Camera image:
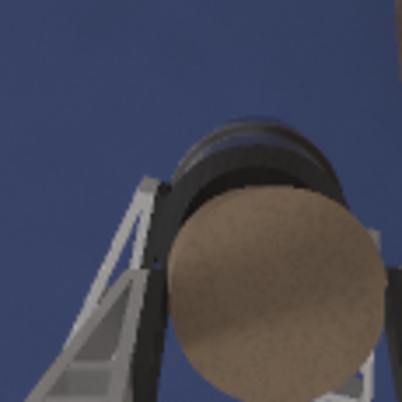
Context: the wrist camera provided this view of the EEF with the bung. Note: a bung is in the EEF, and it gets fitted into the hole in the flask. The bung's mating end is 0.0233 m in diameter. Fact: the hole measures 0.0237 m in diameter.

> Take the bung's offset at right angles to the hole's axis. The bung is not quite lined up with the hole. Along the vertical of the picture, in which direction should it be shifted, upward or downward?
Upward
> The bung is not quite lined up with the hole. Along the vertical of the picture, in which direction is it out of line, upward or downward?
Downward
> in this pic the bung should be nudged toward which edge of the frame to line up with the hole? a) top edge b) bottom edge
a
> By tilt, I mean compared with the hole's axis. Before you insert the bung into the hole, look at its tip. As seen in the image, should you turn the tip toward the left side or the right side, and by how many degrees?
The right side, 6 degrees
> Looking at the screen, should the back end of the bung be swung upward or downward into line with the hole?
downward
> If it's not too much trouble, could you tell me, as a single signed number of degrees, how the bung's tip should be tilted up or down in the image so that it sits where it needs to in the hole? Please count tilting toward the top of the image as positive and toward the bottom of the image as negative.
+2°
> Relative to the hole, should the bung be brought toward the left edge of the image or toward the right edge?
It should be brought toward the right edge.
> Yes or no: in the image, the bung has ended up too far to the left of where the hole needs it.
Yes
